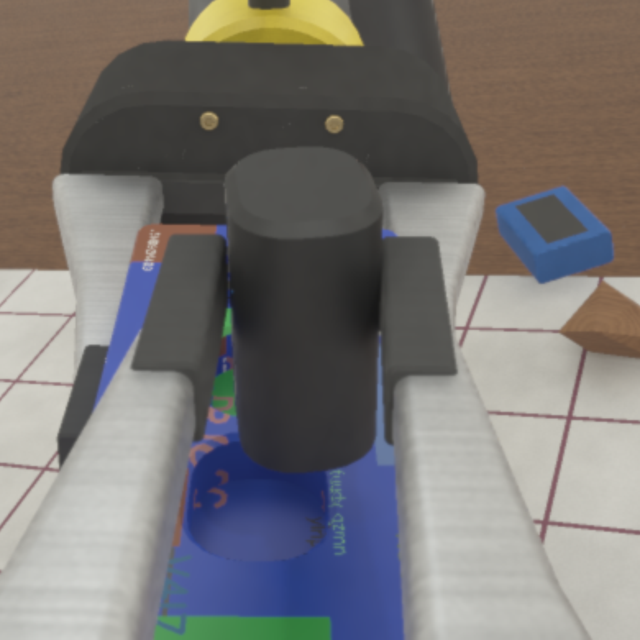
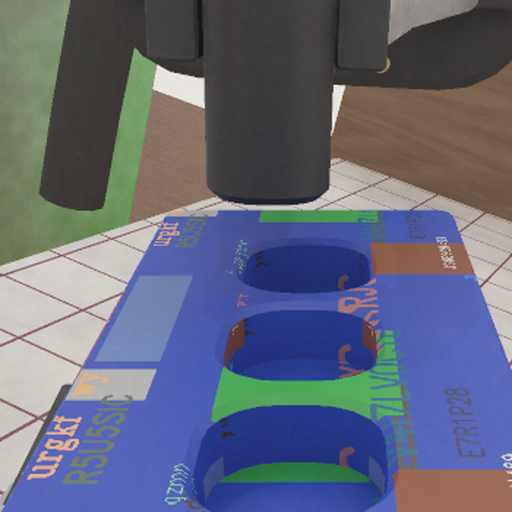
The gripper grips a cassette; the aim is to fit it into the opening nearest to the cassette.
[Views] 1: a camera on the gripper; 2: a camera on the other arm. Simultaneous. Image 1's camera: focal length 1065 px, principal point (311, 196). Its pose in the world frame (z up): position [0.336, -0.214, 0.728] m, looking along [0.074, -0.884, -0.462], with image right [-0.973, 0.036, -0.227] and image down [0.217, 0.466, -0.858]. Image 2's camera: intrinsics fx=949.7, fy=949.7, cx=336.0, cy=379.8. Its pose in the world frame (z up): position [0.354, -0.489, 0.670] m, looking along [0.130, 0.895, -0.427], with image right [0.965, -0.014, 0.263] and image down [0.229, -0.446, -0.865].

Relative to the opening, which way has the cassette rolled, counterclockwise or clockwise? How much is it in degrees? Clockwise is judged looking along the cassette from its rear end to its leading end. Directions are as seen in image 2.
7° counterclockwise
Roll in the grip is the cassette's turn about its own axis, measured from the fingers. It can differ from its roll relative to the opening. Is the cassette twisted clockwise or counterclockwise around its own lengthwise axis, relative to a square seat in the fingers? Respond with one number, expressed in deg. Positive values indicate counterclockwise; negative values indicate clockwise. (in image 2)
10
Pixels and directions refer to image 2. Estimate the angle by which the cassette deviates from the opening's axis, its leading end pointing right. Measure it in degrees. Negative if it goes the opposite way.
-2
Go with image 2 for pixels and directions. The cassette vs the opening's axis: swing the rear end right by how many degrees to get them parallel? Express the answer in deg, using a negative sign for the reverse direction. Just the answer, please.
-2
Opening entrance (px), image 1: (259, 491)
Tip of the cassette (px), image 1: (304, 422)
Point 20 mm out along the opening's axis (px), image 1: (261, 385)
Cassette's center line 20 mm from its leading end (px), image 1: (303, 308)
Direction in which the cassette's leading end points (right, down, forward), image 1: [0.00, 0.88, 0.47]
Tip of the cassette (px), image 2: (266, 187)
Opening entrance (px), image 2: (307, 263)
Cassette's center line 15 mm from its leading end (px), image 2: (267, 92)
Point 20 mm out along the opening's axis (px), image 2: (305, 144)
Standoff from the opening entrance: 13 mm
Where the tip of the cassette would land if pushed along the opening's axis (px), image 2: (269, 263)
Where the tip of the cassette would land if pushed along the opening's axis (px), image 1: (301, 490)
